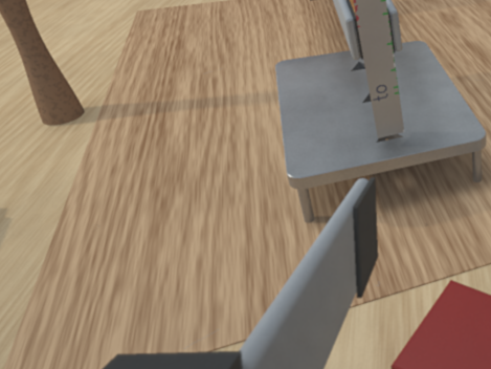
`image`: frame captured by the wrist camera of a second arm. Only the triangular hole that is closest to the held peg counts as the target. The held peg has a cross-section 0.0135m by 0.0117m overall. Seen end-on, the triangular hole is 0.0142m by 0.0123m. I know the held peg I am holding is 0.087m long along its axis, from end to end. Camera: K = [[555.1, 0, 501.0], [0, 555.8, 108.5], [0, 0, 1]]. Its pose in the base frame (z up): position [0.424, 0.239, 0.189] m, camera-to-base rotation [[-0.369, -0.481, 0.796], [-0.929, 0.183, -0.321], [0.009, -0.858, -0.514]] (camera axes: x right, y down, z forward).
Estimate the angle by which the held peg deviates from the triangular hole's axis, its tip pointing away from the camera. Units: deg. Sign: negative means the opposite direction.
+6
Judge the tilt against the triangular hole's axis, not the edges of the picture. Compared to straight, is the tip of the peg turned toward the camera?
No
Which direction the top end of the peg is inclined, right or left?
It is inclined to the left.
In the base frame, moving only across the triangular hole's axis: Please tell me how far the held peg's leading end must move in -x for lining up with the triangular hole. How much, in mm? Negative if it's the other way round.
-4.7
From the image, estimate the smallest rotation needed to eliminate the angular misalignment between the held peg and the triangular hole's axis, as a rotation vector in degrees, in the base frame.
[3, 6, 0]
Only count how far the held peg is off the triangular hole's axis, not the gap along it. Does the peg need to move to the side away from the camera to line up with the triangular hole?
Yes
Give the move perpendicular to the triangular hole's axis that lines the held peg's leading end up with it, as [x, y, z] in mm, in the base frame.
[4.7, 0.2, 0.0]
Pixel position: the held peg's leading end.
(389, 130)
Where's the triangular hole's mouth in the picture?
(388, 135)
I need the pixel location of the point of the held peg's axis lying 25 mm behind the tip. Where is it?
(383, 89)
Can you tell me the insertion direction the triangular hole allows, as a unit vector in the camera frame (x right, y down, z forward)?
[-0.01, 0.86, 0.51]
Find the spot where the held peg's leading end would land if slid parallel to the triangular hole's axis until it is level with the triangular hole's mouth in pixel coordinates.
(390, 140)
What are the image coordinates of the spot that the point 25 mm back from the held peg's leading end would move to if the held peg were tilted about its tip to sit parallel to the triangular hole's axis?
(384, 86)
